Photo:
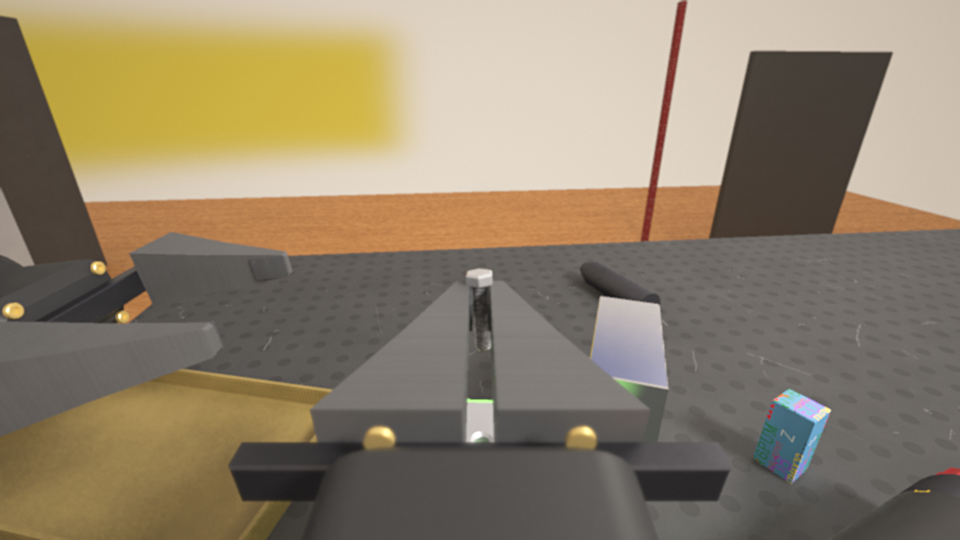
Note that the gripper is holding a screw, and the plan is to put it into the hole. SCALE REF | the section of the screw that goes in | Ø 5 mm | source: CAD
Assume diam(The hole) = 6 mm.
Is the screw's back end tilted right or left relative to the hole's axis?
left

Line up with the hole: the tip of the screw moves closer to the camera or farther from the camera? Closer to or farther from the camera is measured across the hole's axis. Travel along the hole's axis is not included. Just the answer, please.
farther

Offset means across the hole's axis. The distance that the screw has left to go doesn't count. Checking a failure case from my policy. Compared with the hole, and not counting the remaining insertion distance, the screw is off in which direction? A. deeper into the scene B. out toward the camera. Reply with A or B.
B

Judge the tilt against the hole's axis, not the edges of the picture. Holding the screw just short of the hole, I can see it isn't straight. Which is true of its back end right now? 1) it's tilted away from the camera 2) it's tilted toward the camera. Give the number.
1

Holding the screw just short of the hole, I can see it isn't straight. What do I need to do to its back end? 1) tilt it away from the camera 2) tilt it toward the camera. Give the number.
2

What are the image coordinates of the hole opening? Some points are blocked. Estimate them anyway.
(481, 440)

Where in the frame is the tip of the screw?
(483, 347)

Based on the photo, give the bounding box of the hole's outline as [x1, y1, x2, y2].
[473, 434, 490, 446]

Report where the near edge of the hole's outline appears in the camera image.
(481, 446)

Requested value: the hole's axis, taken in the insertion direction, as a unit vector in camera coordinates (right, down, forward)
[0.00, 0.92, 0.40]

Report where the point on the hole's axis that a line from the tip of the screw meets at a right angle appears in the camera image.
(482, 345)

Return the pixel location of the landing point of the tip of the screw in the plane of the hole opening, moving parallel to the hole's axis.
(482, 442)

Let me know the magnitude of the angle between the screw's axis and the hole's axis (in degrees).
7°
